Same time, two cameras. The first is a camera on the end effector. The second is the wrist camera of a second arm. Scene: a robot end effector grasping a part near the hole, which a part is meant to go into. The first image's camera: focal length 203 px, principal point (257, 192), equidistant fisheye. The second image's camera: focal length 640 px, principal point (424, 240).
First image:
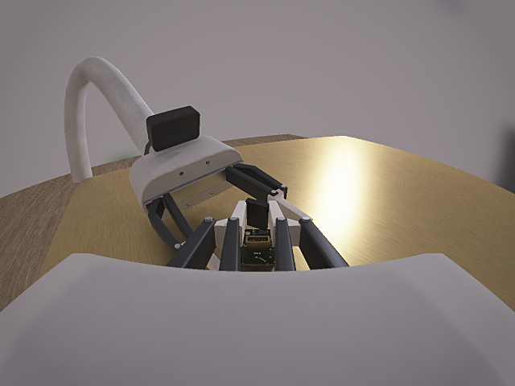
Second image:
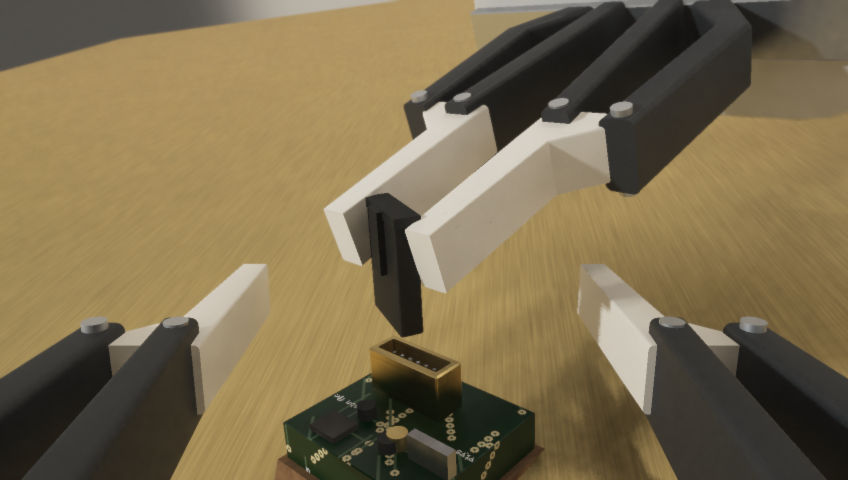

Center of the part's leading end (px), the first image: (257, 226)
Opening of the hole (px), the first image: (257, 238)
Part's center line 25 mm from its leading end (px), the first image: (257, 202)
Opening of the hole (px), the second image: (413, 354)
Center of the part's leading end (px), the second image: (398, 318)
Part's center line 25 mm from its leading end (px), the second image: (390, 207)
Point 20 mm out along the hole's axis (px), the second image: (408, 272)
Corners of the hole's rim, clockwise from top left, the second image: (377, 346), (393, 338), (452, 362), (436, 372)
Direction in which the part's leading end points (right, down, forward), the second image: [0.05, 0.94, 0.33]
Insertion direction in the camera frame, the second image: [0.05, 0.94, 0.33]
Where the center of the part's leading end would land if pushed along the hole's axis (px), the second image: (401, 362)
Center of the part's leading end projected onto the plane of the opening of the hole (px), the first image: (257, 235)

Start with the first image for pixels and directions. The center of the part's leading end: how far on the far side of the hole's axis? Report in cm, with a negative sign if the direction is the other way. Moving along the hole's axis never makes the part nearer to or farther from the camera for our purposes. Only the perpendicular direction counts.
+0.44

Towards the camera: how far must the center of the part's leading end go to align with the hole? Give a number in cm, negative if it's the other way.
+0.44

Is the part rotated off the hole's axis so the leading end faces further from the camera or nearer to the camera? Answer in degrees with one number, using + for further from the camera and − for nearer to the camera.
0

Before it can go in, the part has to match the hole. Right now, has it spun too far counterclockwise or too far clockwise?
clockwise

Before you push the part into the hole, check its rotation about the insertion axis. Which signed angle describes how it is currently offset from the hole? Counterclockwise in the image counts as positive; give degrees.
-26°

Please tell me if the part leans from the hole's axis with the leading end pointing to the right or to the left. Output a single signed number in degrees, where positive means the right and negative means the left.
0

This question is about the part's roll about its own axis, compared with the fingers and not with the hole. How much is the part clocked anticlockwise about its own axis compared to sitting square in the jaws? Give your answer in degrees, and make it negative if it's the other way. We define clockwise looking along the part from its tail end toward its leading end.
-26
